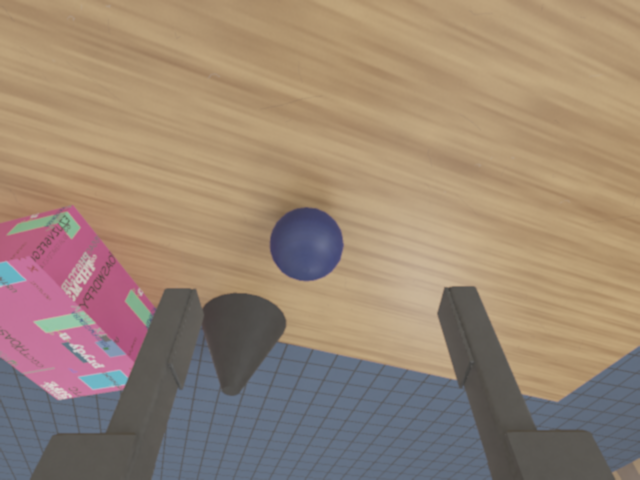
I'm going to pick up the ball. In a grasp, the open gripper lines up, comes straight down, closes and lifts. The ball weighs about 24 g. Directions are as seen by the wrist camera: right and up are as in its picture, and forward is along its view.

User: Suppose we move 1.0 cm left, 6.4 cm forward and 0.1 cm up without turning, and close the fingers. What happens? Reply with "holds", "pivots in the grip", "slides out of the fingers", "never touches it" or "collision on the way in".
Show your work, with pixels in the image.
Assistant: Open fingertips: [218, 280] and [383, 279]
Their height above the table: 5.0 cm
Way in: clear.
Between the pads: nothing. They close 0.7 cm short of it.
Answer: never touches it
